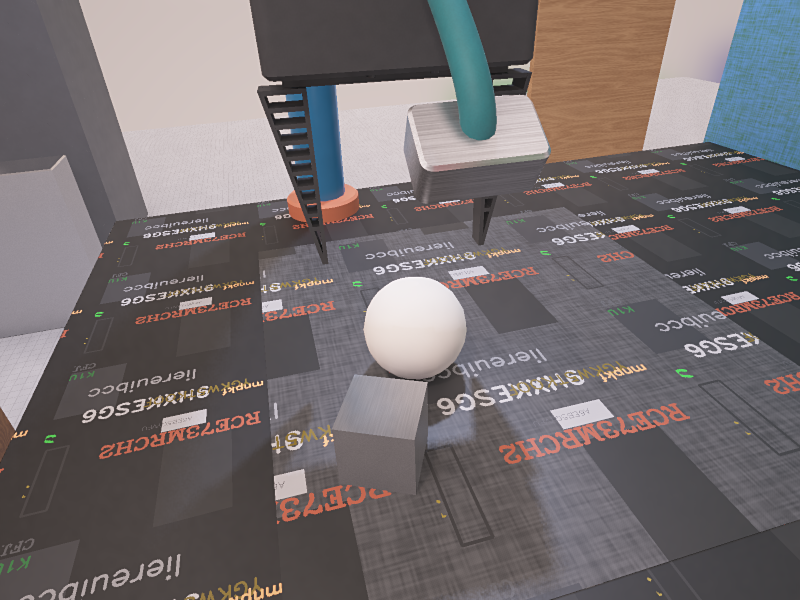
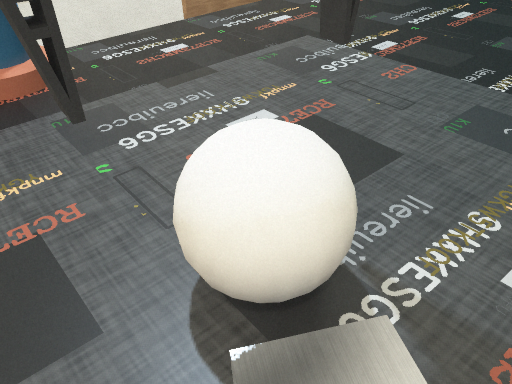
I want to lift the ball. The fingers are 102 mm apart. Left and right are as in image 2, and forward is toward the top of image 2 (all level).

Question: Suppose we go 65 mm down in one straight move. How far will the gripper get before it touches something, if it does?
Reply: All the way
